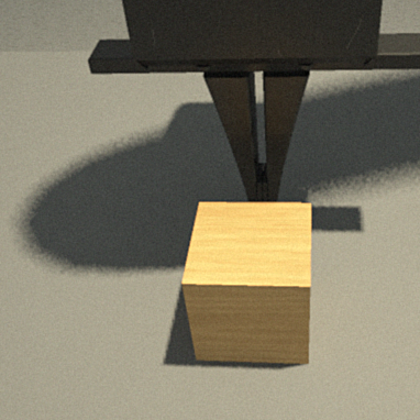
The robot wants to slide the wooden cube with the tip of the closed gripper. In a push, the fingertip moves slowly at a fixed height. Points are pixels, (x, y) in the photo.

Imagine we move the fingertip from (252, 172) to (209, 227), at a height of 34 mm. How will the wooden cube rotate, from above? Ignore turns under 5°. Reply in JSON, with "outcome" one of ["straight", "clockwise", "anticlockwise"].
{"outcome": "anticlockwise"}
